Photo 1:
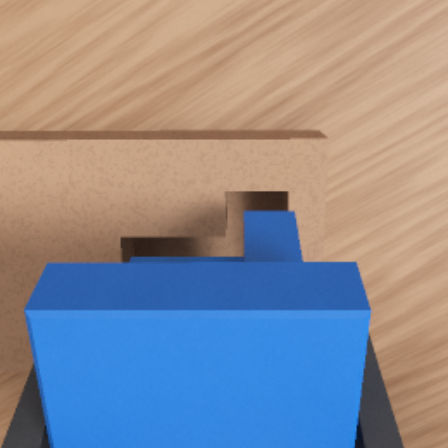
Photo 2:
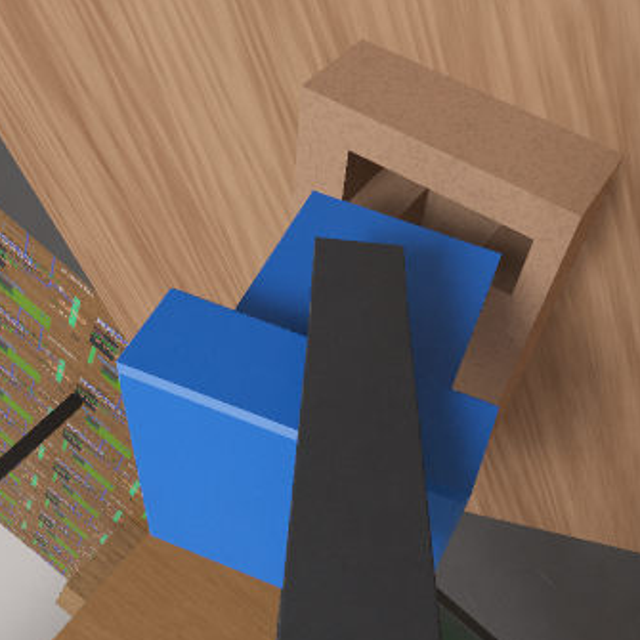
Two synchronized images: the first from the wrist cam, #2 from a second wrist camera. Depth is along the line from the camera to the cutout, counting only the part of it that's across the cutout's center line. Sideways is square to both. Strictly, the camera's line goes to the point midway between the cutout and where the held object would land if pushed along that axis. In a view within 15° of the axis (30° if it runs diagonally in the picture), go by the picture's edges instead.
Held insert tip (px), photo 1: (212, 285)
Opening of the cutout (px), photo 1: (204, 274)
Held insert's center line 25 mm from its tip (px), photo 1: (208, 339)
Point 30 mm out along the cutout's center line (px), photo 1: (197, 311)
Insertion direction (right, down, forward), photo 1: [0.03, -0.38, 0.92]
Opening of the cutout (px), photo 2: (419, 269)
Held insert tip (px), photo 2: (390, 291)
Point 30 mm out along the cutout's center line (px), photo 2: (348, 352)
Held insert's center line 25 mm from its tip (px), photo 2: (349, 375)
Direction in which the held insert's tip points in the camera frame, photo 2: [0.35, -0.73, 0.60]
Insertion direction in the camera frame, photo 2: [0.52, -0.65, 0.56]
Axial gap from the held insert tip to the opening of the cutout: 12 mm
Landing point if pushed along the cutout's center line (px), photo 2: (417, 259)
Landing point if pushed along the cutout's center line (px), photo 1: (213, 271)
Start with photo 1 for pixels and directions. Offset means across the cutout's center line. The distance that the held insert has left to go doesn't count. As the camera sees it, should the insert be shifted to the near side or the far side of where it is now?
the far side
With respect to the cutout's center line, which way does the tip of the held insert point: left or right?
Left
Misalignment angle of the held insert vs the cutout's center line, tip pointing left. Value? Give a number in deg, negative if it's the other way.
+2
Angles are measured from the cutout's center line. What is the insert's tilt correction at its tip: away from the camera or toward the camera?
The tip needs 11° away from the camera.
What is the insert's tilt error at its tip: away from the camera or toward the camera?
The tip is off by 11° toward the camera.
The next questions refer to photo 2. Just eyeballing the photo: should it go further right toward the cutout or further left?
It should go further right.
